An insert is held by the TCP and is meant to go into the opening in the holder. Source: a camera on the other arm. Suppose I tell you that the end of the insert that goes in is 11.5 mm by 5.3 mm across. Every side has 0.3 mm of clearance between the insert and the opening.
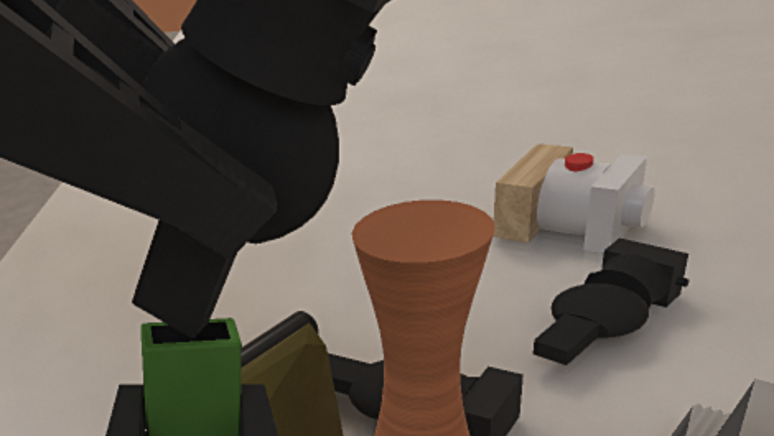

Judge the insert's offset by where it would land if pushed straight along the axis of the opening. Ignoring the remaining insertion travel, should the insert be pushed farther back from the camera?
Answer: No.

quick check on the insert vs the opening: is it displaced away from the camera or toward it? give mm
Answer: away from the camera, 2.2 mm

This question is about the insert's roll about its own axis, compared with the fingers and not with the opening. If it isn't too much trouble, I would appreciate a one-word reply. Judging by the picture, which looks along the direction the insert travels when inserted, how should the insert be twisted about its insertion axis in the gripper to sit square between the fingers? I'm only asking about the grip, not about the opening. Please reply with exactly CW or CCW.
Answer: CCW

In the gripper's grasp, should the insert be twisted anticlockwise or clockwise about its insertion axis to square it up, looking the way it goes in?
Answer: Anticlockwise

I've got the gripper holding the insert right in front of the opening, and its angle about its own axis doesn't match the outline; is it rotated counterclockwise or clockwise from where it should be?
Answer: It's rotated 31° clockwise from where it should be.

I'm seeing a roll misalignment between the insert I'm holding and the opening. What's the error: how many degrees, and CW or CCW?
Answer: 31° CW

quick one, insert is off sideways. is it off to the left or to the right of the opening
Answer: to the left

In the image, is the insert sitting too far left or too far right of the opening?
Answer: Left

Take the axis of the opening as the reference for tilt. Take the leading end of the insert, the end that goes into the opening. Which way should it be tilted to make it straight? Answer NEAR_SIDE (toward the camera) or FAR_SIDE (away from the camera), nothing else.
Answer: NEAR_SIDE

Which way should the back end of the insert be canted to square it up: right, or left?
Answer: It should be canted left.
